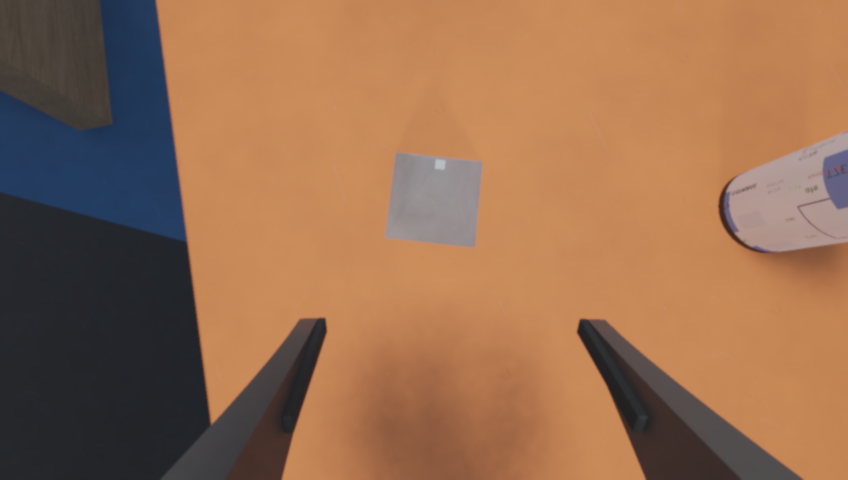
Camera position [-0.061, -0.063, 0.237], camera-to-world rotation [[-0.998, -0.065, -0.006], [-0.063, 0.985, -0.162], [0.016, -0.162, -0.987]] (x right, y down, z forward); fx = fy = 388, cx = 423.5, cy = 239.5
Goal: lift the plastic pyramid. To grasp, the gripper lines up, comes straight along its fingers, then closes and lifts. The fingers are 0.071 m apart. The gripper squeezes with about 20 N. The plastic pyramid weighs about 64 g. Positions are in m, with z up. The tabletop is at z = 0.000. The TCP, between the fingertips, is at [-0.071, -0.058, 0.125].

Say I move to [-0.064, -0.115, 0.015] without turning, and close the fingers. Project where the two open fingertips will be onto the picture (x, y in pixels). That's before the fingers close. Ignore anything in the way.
[367, 213] and [488, 214]

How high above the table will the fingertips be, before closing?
0.015 m

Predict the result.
It's held firmly, and lifts cleanly.

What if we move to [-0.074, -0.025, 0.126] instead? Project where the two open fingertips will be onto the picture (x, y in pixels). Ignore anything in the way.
[322, 450] and [588, 449]

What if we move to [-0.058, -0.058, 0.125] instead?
[280, 321] and [531, 322]
